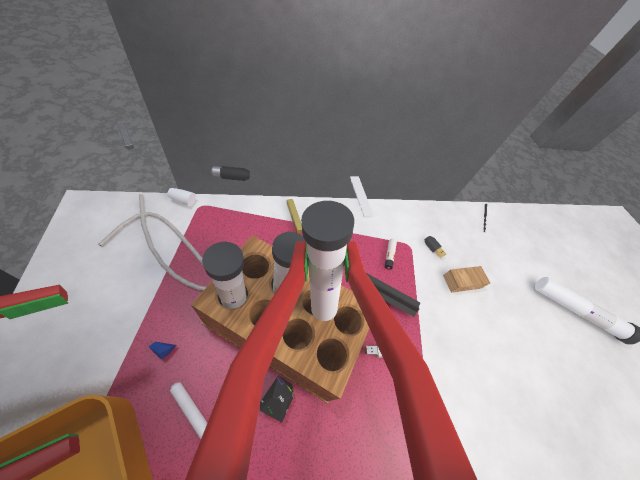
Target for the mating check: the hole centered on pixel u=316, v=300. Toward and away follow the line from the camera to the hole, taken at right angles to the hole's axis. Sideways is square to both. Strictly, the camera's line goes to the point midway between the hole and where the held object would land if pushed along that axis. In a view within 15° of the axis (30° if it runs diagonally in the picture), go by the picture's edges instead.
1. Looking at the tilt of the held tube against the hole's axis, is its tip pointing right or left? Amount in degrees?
Right, 9.8°
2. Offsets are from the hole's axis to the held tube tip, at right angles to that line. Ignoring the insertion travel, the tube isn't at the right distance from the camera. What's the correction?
Move it farther from the camera.
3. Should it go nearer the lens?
No
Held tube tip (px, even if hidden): (324, 308)
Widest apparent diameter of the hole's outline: 28 px
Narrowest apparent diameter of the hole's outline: 26 px
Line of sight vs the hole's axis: 22.1°
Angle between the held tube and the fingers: 71.1°
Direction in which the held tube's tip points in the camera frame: [0.00, 0.59, 0.81]
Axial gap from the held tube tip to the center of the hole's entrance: 13.7 mm
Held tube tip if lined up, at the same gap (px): (318, 295)
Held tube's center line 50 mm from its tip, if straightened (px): (337, 285)
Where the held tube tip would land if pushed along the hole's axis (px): (321, 313)
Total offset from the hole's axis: 12.7 mm
